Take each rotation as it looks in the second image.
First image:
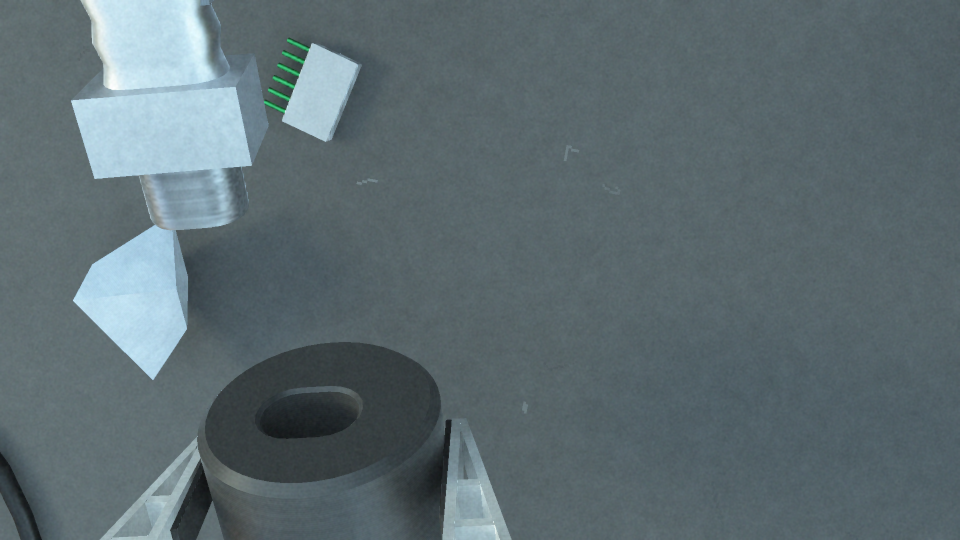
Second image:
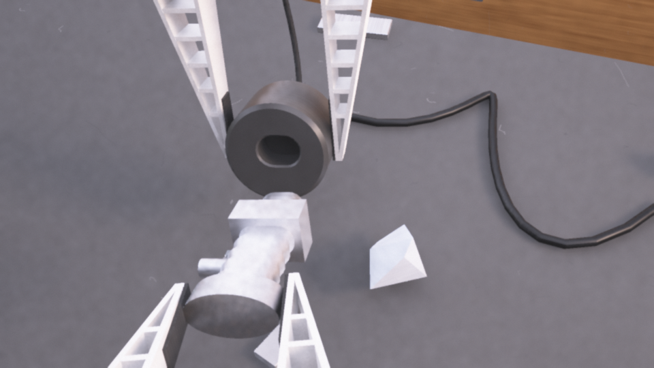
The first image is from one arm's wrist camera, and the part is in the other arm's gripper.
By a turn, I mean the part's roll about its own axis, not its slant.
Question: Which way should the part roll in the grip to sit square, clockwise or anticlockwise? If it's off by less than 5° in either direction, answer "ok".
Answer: ok
